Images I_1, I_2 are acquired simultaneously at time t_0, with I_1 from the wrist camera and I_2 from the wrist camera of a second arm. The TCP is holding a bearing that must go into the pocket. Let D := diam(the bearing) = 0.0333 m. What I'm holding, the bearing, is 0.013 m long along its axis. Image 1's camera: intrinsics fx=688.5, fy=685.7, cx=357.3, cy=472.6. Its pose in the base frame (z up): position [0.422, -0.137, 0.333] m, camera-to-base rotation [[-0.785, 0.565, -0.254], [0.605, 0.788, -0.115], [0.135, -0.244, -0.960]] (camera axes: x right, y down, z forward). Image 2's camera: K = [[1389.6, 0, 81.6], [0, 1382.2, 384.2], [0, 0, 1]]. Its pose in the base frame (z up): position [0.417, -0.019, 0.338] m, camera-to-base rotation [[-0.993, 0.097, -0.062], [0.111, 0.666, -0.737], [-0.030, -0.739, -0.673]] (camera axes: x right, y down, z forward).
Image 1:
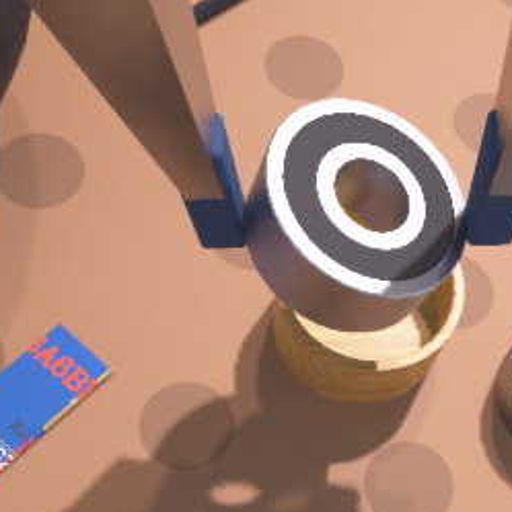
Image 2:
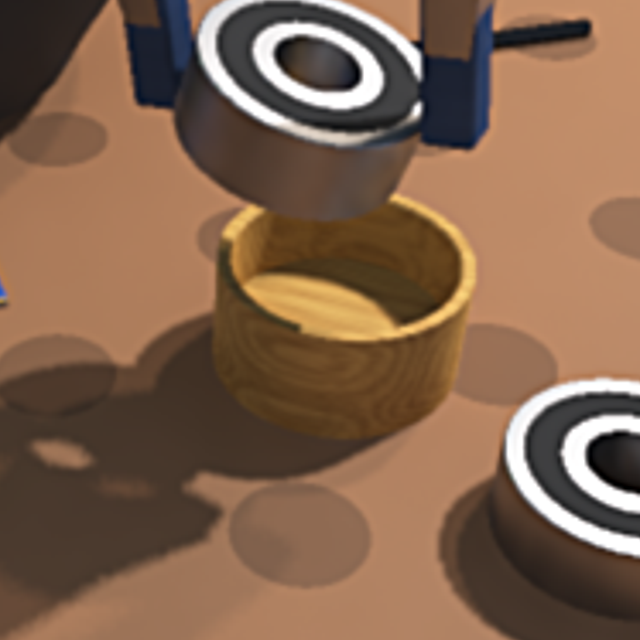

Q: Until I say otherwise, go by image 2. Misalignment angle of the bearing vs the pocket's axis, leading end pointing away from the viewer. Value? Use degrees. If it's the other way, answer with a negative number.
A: 5
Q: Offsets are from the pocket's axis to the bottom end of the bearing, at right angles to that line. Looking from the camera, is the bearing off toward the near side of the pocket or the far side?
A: Near side
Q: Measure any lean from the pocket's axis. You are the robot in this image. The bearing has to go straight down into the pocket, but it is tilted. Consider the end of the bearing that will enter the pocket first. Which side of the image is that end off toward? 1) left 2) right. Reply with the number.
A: 1
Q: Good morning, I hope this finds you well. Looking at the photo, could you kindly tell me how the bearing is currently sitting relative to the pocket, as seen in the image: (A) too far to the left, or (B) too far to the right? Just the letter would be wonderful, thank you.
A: A
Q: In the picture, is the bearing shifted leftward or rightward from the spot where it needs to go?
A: It's shifted leftward.
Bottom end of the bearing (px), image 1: (341, 240)
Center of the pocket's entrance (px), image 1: (371, 281)
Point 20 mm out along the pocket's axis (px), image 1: (389, 222)
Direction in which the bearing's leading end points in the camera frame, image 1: [-0.39, 0.23, 0.89]
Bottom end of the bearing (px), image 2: (288, 137)
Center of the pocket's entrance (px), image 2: (345, 257)
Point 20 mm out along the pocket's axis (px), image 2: (359, 144)
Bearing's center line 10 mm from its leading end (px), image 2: (311, 80)
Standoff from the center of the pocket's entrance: 21.7 mm
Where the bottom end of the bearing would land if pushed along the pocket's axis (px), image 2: (278, 260)
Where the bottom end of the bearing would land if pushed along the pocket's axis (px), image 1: (329, 303)
